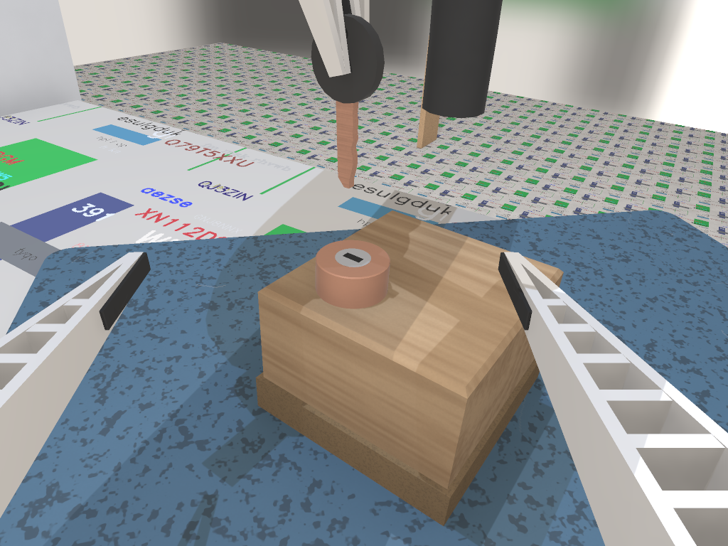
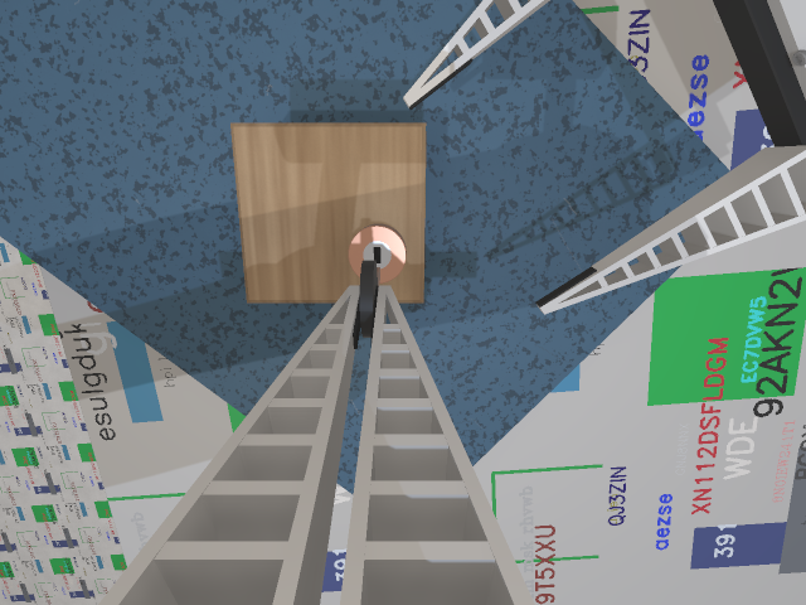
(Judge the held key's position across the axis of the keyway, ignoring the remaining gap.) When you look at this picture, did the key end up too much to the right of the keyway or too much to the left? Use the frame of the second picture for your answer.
right
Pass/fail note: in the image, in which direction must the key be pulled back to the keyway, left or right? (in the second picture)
Left
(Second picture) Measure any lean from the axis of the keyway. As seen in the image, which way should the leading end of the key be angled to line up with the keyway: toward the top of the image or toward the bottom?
bottom
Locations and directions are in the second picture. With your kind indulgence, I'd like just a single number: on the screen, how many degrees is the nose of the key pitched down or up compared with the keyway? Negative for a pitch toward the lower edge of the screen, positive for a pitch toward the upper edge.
+4°
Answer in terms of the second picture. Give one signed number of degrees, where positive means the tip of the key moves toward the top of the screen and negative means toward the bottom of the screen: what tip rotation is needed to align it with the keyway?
-4
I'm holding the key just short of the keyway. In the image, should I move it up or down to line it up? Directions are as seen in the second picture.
up
